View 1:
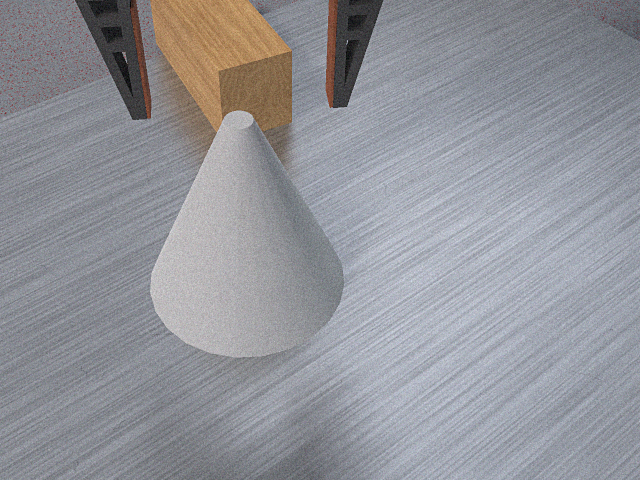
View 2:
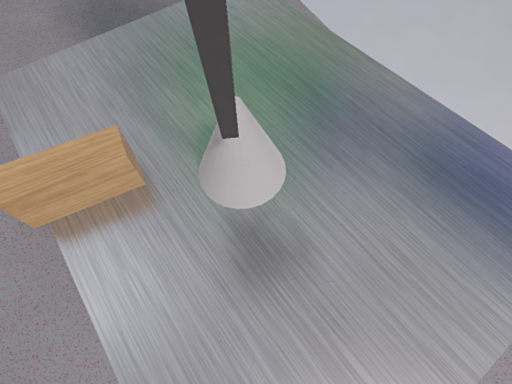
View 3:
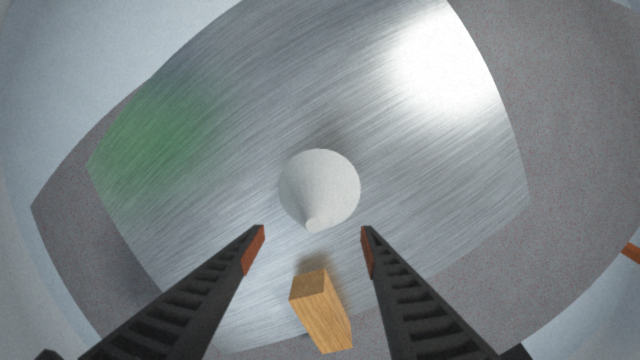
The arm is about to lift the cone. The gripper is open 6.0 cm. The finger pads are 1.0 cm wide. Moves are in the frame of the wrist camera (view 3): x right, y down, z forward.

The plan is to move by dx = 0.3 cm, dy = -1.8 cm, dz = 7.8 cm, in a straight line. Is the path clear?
No
